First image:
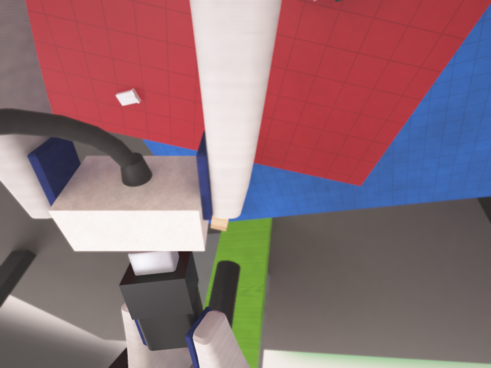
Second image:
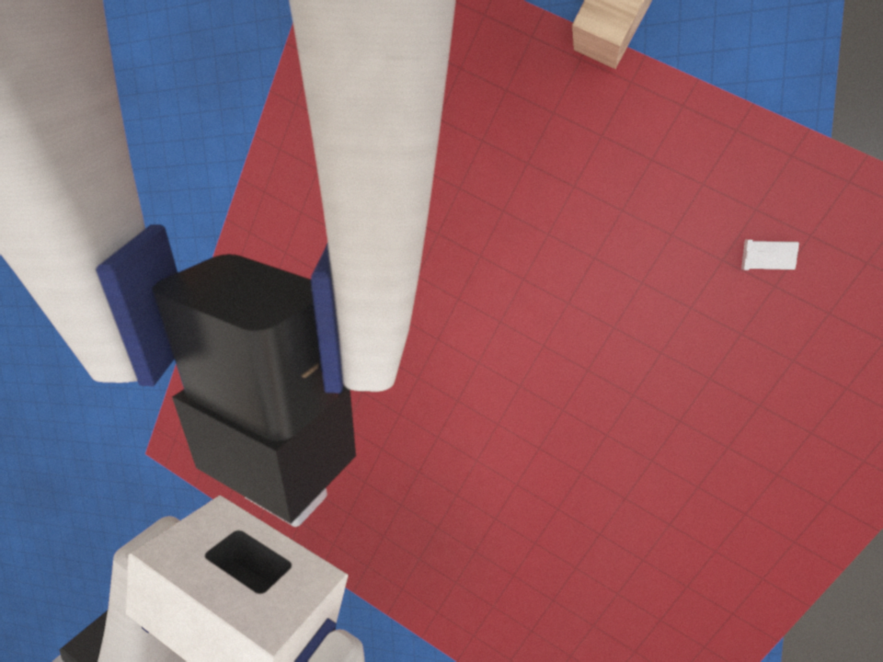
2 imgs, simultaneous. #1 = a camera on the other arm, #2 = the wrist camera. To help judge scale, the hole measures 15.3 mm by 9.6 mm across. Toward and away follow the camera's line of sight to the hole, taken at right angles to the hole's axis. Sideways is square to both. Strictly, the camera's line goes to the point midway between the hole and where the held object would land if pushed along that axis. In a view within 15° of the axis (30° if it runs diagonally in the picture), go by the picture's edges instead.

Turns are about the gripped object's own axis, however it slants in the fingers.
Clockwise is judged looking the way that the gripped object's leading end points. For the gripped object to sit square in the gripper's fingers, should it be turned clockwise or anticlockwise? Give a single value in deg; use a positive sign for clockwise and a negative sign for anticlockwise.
-29
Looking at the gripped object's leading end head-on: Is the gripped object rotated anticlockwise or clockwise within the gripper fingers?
anticlockwise
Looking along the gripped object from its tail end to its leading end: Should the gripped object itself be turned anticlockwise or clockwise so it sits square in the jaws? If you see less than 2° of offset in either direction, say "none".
anticlockwise
